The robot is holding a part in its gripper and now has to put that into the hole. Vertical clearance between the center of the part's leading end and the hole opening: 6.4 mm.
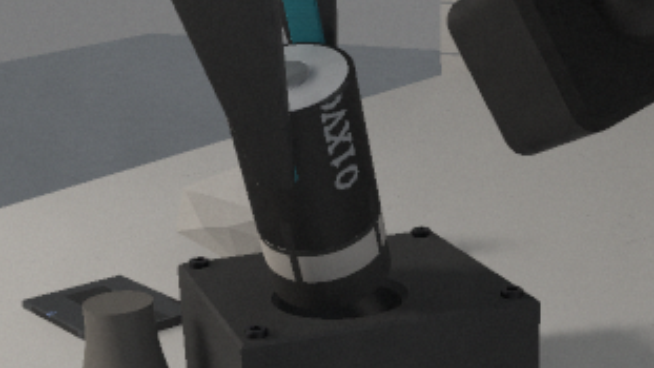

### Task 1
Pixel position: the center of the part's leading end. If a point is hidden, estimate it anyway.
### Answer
[331, 269]
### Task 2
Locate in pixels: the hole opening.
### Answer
[339, 295]
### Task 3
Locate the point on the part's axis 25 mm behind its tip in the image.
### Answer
[314, 196]
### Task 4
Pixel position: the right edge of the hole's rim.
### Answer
[401, 292]
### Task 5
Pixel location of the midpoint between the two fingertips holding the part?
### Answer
[301, 138]
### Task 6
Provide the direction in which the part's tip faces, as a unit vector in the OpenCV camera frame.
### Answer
[0.19, 0.72, 0.66]
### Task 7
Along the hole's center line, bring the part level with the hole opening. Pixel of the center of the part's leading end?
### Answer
[331, 291]
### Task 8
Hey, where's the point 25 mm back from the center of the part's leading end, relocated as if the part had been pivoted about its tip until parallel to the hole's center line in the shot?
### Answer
[327, 179]
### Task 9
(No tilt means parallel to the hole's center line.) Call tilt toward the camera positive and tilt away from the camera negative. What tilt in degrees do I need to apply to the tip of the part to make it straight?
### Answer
+22°
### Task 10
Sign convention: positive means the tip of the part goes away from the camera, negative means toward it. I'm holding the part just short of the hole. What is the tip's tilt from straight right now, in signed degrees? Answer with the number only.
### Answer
22
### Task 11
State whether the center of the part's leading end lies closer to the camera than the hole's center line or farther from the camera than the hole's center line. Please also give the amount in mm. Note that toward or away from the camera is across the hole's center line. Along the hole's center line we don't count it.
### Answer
3.1 mm farther
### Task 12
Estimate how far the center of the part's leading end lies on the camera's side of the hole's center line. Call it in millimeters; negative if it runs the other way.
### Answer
-3.1
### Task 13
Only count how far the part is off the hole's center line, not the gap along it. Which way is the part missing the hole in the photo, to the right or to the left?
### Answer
It's missing it to the left.
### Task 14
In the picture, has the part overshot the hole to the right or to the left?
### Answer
It has overshot to the left.
